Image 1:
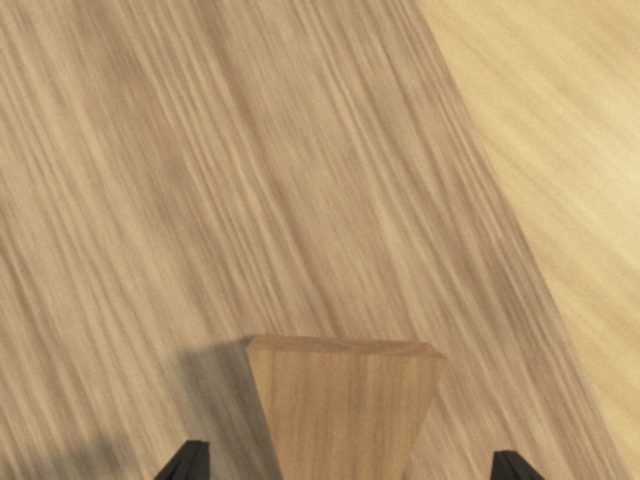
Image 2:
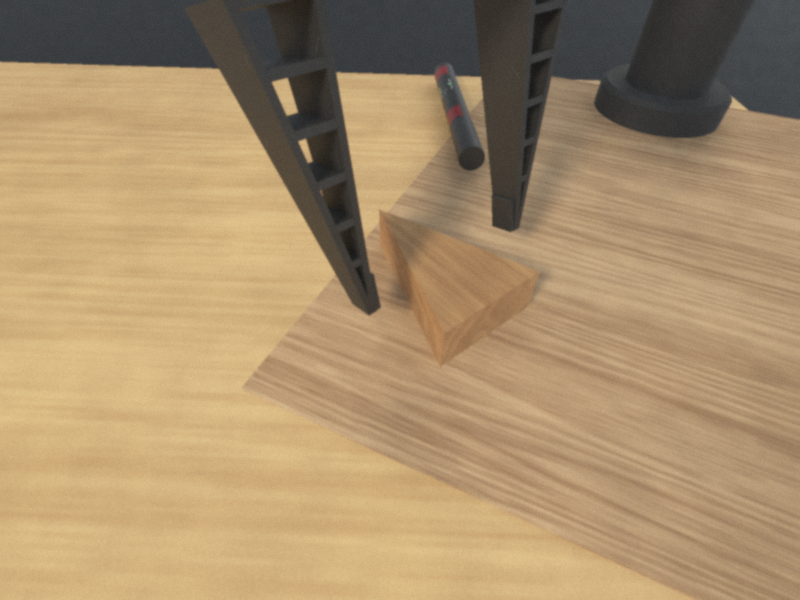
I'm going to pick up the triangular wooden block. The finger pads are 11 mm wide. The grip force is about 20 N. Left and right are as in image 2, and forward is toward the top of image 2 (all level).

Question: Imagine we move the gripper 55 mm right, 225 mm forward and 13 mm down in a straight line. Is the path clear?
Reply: No
